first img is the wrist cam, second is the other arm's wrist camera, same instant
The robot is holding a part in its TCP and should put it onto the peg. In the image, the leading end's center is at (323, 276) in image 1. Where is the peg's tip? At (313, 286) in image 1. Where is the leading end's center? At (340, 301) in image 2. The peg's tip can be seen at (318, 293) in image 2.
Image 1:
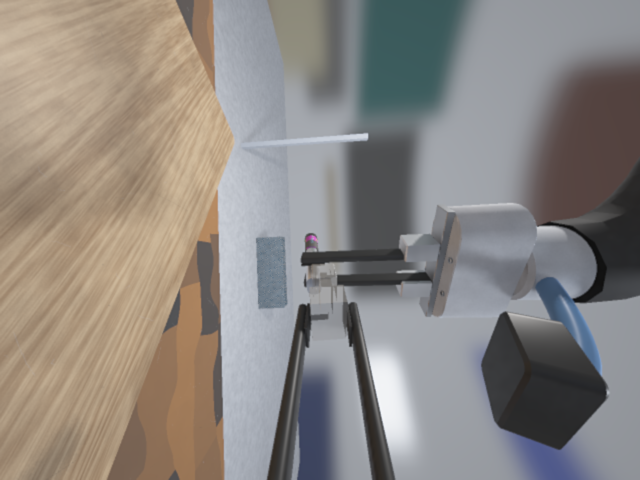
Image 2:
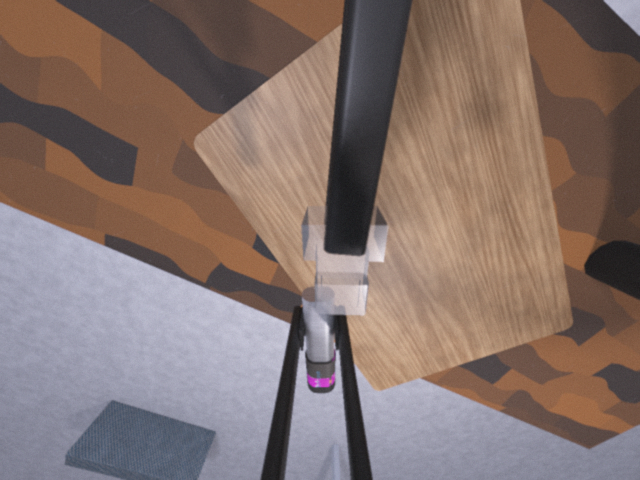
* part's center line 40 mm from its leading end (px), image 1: (327, 313)
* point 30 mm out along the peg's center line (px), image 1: (315, 313)
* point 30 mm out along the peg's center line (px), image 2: (316, 246)
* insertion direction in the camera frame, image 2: [0.02, 0.89, 0.46]
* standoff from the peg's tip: 2 mm
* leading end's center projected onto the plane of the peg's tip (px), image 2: (339, 304)
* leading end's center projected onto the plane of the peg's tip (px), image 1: (322, 274)
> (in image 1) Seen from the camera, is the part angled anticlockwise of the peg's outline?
No
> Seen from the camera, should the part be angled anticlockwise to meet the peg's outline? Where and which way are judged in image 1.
Yes
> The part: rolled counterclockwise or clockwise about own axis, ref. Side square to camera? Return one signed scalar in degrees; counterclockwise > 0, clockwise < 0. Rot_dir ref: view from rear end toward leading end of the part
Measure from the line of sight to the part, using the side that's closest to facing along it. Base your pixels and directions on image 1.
-4.8
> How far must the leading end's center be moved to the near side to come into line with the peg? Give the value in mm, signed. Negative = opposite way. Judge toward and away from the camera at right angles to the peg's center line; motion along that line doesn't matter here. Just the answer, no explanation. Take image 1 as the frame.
-11
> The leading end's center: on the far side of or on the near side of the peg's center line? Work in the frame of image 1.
near side
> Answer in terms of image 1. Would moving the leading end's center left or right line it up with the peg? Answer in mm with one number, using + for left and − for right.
8
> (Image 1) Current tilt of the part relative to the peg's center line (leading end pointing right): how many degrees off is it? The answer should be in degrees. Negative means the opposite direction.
0.0
